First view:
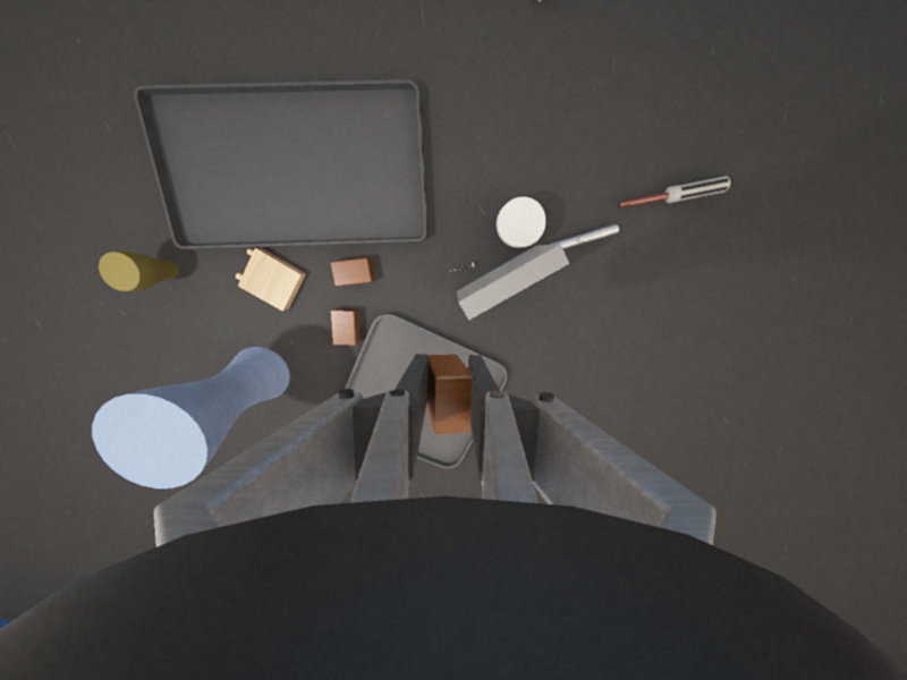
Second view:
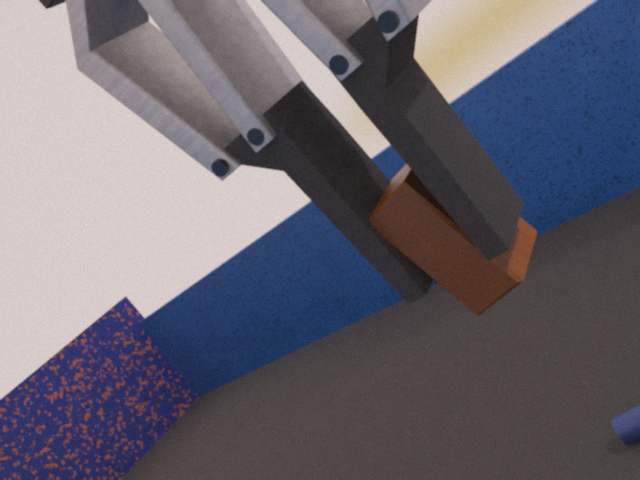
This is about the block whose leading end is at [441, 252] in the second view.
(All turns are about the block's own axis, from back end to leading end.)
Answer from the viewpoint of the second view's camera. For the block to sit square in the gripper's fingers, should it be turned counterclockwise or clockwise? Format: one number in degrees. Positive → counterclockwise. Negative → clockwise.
-11
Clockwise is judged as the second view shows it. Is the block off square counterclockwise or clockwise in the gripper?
counterclockwise
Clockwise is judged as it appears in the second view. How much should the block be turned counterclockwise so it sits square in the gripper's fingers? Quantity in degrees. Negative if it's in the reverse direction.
-11
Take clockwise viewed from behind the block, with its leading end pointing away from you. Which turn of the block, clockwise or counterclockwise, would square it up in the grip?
counterclockwise
